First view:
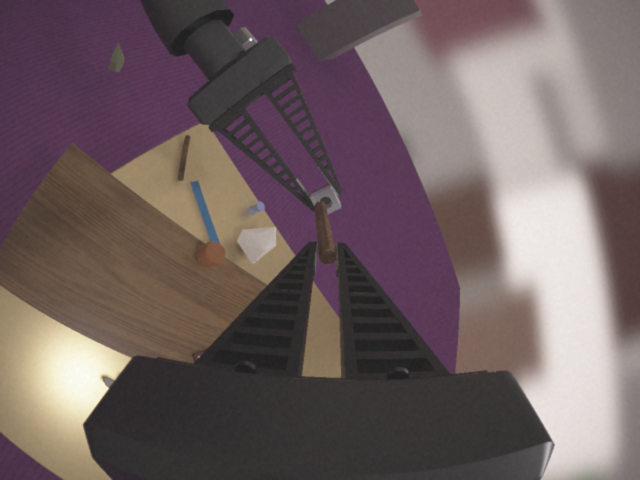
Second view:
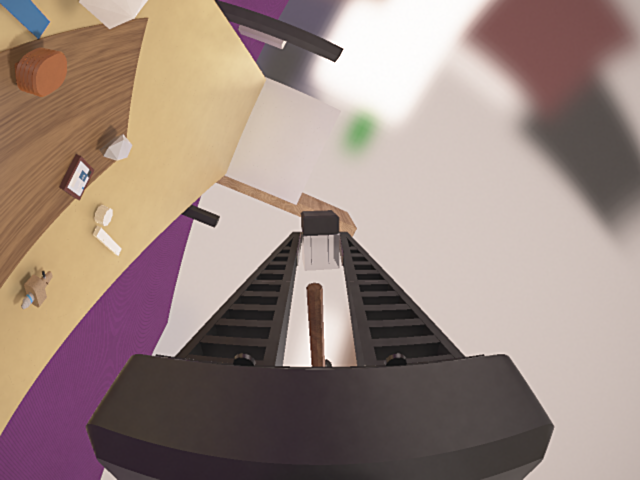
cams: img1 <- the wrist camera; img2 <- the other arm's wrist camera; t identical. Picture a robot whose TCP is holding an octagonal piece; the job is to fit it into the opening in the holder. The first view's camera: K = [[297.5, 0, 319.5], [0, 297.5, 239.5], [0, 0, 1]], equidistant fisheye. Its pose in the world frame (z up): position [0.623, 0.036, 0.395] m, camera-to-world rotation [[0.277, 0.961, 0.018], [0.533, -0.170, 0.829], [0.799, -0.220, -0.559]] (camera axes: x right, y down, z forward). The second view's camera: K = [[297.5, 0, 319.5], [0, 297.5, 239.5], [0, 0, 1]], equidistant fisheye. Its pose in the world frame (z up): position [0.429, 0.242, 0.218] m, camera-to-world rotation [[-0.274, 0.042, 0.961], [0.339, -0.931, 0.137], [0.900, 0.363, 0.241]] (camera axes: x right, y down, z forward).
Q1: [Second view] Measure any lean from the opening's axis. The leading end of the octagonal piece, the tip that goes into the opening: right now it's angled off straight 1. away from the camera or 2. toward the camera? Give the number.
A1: 2

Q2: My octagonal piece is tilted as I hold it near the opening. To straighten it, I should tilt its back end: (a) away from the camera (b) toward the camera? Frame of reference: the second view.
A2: b

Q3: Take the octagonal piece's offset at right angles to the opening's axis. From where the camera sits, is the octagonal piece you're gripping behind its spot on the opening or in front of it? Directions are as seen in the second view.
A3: In front

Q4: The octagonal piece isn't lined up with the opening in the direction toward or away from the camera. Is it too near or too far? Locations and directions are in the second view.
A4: Too near
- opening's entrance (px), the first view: (325, 202)
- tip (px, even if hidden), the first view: (320, 206)
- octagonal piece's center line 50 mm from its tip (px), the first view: (323, 230)
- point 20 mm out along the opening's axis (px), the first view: (325, 207)
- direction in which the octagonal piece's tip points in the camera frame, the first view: [-0.05, -0.41, 0.91]
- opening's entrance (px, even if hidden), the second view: (319, 264)
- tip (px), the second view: (314, 286)
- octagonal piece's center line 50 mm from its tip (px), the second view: (317, 347)
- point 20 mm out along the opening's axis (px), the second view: (320, 294)
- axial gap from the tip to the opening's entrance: 13.5 mm
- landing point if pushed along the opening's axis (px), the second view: (313, 265)
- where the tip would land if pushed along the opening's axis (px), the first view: (320, 203)

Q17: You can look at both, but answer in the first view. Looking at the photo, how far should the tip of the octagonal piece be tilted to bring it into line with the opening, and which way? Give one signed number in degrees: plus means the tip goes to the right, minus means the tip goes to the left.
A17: 5°

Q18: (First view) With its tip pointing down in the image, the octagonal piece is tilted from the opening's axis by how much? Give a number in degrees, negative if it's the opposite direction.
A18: -6

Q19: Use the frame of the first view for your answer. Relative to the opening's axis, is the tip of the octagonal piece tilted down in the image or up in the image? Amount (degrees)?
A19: up, 6°
